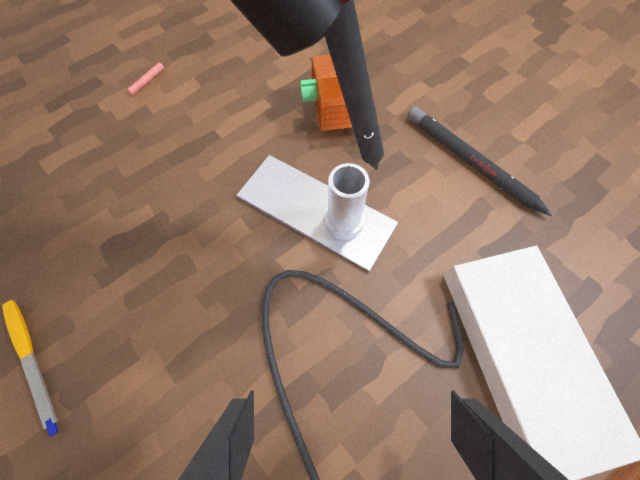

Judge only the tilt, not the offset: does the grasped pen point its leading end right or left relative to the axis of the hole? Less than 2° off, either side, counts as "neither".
Right

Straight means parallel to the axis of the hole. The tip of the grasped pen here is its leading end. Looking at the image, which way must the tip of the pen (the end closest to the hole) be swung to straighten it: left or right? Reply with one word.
left

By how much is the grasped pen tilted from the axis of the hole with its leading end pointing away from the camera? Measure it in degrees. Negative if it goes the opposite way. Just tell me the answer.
6

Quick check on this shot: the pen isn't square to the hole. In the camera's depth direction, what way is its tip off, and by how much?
Away from the camera, 6°

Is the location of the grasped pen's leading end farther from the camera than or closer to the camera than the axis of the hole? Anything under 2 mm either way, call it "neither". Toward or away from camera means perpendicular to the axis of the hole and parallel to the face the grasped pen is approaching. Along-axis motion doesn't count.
neither
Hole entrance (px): x=348, y=179
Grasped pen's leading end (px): x=376, y=169
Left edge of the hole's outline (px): x=332, y=177
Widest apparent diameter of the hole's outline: 33 px
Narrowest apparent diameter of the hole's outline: 28 px
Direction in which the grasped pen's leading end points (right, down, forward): [0.26, 0.33, 0.91]
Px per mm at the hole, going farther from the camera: 1.7
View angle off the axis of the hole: 33°

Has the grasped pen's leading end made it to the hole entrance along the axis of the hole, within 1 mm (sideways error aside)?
No
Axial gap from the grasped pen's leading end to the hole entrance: 13 mm
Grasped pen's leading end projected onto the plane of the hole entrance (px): x=372, y=185
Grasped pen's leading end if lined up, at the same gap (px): x=350, y=163
